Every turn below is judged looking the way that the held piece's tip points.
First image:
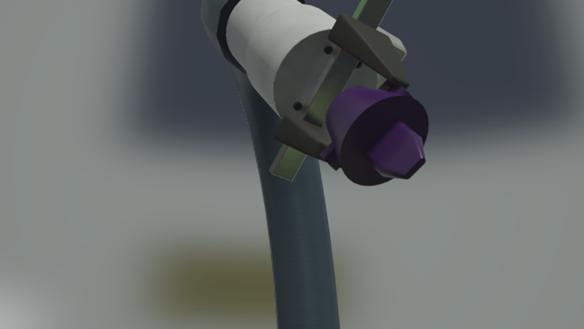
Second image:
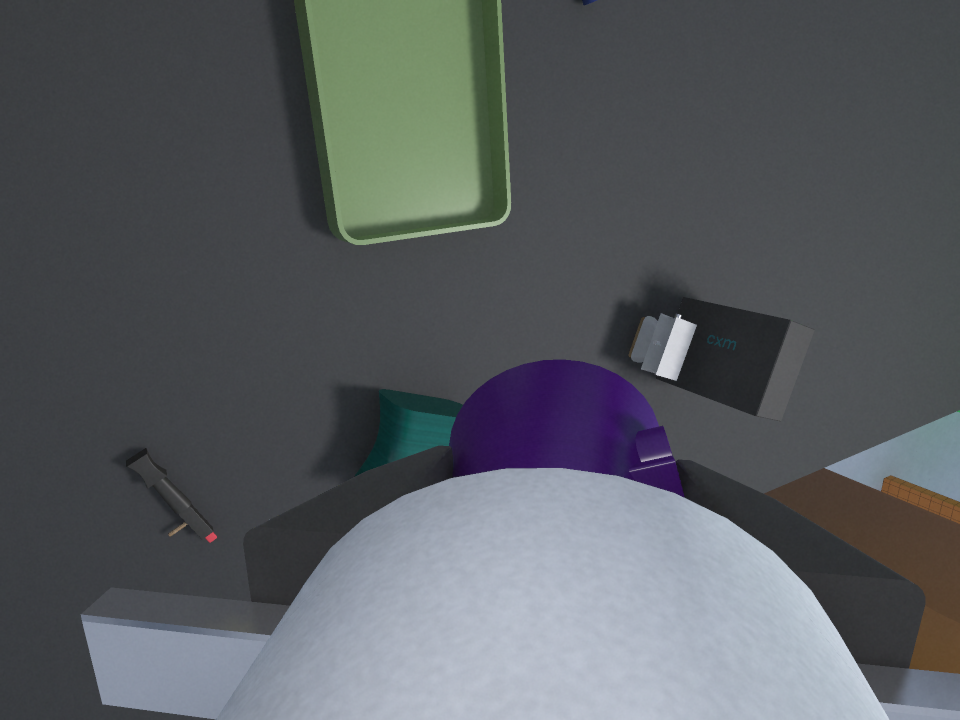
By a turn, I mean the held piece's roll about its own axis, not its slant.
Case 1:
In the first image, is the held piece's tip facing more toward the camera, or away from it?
Toward
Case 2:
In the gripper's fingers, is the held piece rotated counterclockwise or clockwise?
Counterclockwise
